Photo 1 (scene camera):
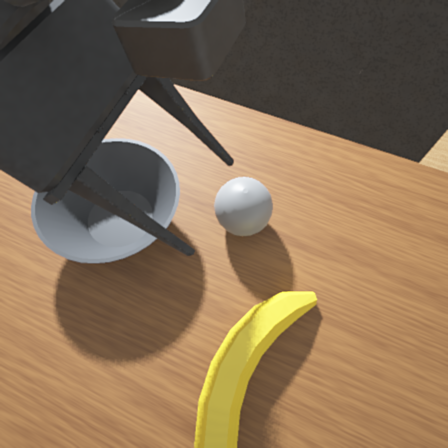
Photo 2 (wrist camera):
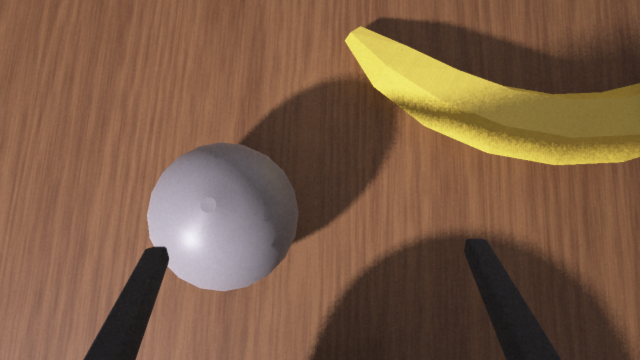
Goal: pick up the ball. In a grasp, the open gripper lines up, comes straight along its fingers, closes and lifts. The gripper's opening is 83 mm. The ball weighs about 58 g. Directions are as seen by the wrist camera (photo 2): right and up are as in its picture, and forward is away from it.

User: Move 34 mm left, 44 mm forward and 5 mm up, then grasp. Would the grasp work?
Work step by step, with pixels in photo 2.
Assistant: Open fingertips: [116, 221] and [336, 215]
Their height above the table: 35 mm
Way in: clear.
The fingers overlap it by 22 mm from their tips.
Width at the pads: 54 mm
Once gripped, the pads press on it about 15° from head-on.
Weight: about 58 g
Center of mass: [225, 215]
The pads can hold that.
Answer: Yes

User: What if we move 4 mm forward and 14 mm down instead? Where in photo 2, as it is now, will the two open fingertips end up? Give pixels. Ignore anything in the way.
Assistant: [172, 299] and [460, 291]

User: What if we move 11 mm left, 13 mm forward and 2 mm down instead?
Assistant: [146, 252] and [416, 245]

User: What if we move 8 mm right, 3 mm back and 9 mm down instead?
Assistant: [195, 289] and [499, 280]

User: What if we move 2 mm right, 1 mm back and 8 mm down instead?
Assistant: [173, 282] and [473, 274]

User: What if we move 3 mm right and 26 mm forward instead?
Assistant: [203, 240] and [450, 234]

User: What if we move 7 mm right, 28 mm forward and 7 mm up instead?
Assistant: [216, 218] and [460, 212]
